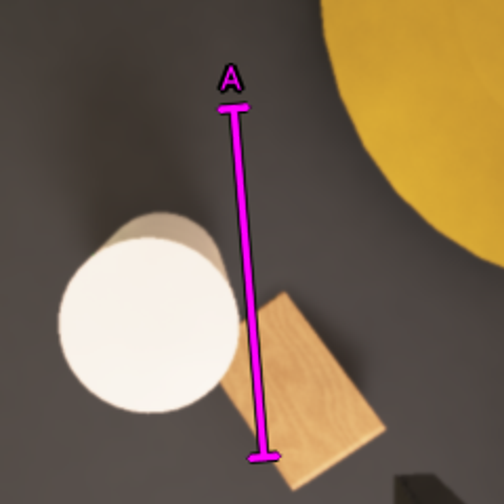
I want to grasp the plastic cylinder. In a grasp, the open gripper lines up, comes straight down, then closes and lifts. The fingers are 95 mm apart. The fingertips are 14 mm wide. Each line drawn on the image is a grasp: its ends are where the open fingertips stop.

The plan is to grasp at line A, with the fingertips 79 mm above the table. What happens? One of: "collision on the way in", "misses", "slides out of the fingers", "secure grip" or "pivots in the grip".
slides out of the fingers
